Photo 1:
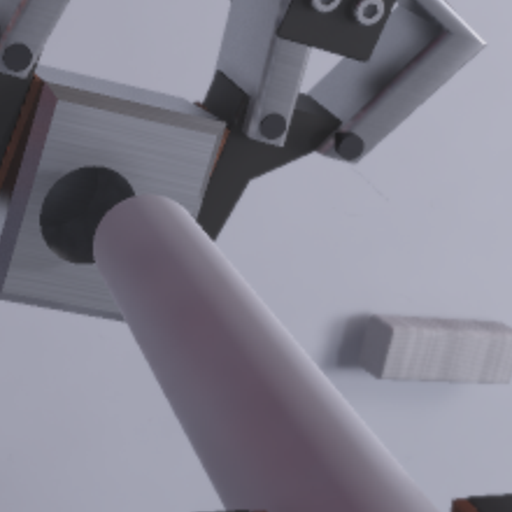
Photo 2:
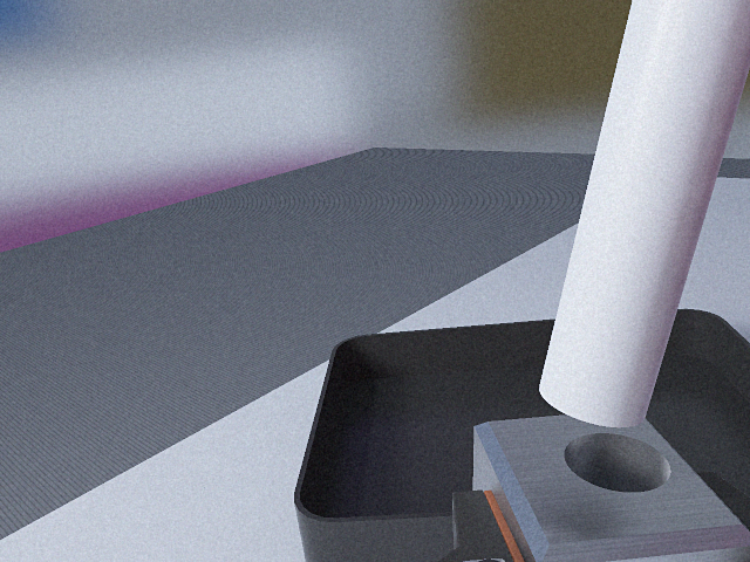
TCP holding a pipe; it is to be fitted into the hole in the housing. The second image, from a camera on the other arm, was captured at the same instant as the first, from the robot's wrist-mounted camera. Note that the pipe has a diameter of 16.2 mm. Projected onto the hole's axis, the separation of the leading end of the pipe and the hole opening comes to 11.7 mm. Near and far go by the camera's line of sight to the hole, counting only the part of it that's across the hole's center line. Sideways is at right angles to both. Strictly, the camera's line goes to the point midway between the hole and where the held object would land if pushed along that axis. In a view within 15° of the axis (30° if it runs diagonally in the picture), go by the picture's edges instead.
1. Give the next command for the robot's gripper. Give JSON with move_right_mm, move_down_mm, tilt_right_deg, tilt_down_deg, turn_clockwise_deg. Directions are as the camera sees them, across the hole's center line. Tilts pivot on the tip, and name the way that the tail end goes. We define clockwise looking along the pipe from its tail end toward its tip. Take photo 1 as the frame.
{"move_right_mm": -5.0, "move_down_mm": -1.3, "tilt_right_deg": 10, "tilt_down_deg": 2, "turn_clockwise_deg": 0}
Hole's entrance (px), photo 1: [89, 215]
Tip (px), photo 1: [146, 246]
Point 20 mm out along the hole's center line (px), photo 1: [136, 259]
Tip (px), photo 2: [591, 400]
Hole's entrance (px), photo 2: [616, 460]
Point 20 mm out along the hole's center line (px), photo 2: [627, 349]
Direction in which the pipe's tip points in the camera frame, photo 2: [-0.14, 0.94, 0.30]
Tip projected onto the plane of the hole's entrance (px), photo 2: [585, 463]
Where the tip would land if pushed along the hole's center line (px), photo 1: [118, 221]
